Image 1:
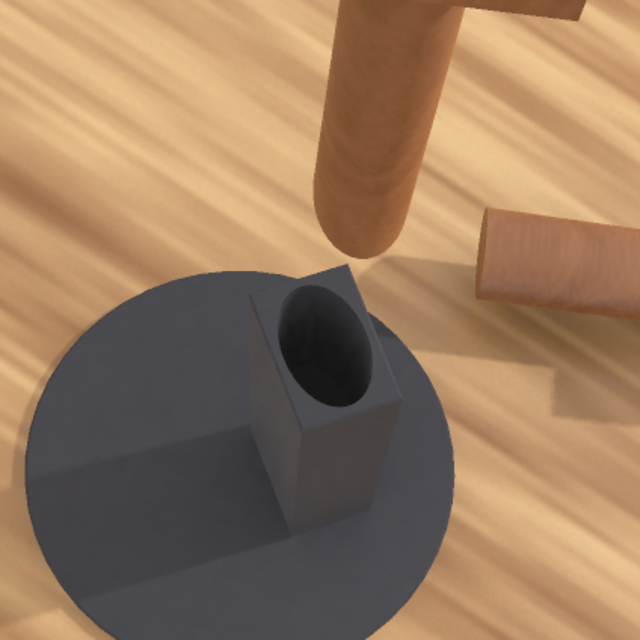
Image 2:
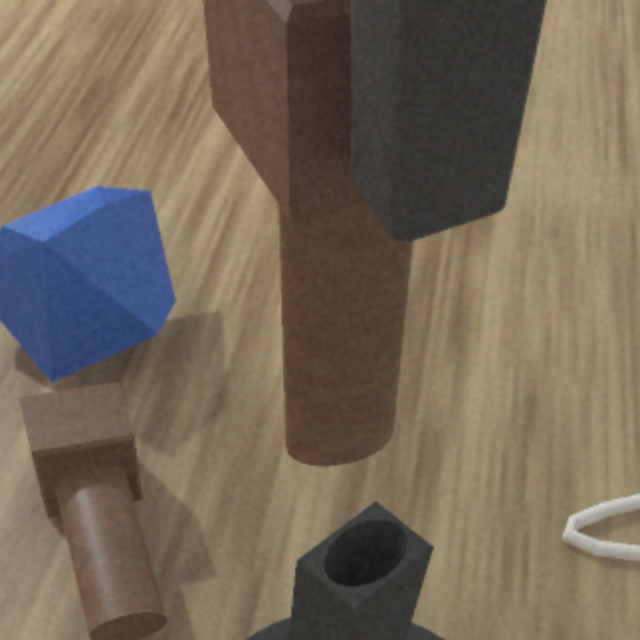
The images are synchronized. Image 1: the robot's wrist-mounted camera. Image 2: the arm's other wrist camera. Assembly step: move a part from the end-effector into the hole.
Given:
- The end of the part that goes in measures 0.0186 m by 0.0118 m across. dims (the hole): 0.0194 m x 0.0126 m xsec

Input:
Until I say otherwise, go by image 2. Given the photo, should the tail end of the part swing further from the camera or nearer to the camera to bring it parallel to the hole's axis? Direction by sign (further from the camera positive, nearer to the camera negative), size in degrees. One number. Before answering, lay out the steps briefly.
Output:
If it were straight, the part would be seen about 45° from end-on
It's seen about 45° from end-on
Its tail end leans 45 - 45 = 0°
=> 0
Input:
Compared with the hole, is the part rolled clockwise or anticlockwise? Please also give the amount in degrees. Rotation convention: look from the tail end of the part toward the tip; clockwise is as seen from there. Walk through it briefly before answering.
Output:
Across its tip, its midline runs from (287, 452) to (391, 422)
Matched to the hole, that would run from (300, 466) to (378, 409)
So it's rolled about 23° clockwise
=> clockwise, 23 deg
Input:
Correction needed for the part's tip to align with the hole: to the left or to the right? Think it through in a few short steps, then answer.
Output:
Tip at (340, 437), hole at (366, 552)
Gap along the axis ≈ 30.9 mm
Pushed straight in, it lands at (324, 551)
Its miss has a component of 41.6 px to the left
Scale that way ≈ 5.25 px/mm
Offset = 41.6 / 5.25 = 7.9 mm
=> right
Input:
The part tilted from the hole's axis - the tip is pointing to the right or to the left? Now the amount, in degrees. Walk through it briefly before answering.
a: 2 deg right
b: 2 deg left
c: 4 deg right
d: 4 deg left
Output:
Tip at (340, 437)
30 mm back along its center line: (346, 278)
If it were straight, that would be at (361, 281)
The difference has a component of 16.0 px to the left
At about 7.35 px/mm, that's 16.0 / 7.35 = 2.2 mm
Its tail end leans asin(2.2 / 30) = 4° that way, so its tip points to the right
=> c
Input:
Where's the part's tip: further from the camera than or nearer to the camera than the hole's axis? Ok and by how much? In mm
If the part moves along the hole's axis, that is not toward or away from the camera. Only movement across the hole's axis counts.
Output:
nearer, 1.6 mm
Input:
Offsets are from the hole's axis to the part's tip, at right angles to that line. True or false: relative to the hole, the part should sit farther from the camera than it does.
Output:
True
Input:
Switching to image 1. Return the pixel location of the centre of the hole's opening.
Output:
(325, 345)
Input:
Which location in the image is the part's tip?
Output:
(361, 191)
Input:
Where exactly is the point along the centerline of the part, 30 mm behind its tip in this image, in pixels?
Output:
(396, 27)
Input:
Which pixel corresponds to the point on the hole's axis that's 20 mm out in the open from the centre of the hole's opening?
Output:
(332, 285)
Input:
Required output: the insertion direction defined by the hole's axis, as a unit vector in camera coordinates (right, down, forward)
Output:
[-0.13, 0.24, 0.96]
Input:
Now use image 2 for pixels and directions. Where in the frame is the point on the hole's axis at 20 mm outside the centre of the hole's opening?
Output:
(380, 482)
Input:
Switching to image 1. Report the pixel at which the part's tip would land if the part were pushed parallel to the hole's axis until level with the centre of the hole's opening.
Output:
(345, 297)
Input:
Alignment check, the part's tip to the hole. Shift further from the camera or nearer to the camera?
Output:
nearer
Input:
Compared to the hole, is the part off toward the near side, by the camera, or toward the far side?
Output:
Toward the far side, 7.8 mm.
